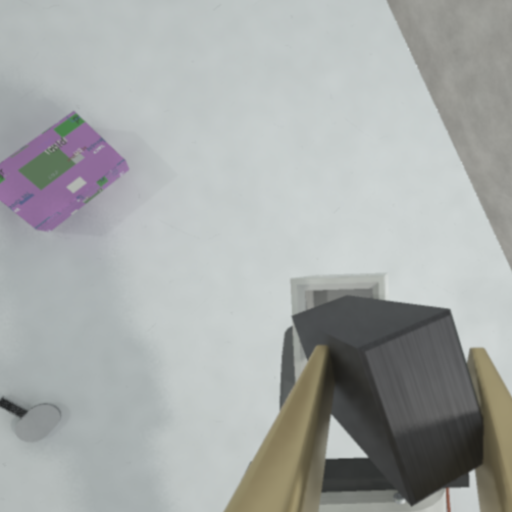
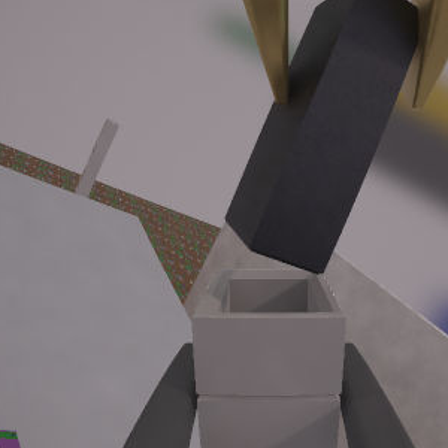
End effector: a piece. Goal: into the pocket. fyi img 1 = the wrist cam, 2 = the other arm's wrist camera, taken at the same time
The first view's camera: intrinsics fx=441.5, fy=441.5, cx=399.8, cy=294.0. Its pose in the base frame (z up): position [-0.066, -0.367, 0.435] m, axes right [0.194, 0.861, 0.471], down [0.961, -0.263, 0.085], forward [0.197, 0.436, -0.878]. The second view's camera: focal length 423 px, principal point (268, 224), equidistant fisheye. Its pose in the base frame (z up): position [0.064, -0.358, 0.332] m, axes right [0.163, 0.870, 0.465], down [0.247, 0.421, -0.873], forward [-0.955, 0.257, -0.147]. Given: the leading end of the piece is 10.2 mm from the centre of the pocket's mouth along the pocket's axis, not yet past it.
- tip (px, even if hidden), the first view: (334, 349)
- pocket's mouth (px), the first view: (340, 341)
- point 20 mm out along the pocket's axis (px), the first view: (330, 353)
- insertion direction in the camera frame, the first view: [0.00, -0.07, 1.00]
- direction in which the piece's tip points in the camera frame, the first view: [-0.39, -0.04, 0.92]
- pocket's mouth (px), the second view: (268, 287)
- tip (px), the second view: (267, 246)
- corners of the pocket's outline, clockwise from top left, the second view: (229, 271), (308, 271), (322, 309), (214, 309)
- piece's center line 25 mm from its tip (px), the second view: (310, 145)
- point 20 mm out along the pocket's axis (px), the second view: (268, 203)
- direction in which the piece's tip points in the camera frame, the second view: [-0.39, 0.92, 0.10]
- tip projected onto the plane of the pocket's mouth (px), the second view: (267, 288)
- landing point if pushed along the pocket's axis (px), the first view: (339, 343)
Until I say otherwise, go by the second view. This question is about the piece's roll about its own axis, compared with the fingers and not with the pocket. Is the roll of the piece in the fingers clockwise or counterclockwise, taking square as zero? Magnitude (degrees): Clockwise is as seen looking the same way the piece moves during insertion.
20.0 degrees counterclockwise
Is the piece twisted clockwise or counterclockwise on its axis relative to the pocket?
counterclockwise
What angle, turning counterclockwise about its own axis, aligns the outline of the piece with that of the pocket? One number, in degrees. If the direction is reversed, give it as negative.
-16.8
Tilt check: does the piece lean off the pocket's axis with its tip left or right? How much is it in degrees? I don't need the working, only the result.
22.8 degrees left
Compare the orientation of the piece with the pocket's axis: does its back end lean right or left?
right
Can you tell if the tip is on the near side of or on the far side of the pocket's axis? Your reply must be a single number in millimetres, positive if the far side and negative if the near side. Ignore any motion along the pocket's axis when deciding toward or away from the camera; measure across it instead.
-0.8
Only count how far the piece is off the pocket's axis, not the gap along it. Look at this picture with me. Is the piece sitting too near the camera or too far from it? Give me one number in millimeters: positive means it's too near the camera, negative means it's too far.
+0.8 mm
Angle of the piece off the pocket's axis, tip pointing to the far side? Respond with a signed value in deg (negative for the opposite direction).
-0.8
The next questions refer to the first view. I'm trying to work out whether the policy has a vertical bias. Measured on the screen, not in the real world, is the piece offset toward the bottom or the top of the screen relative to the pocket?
Bottom
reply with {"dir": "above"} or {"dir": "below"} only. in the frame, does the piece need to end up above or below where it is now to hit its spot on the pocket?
{"dir": "above"}
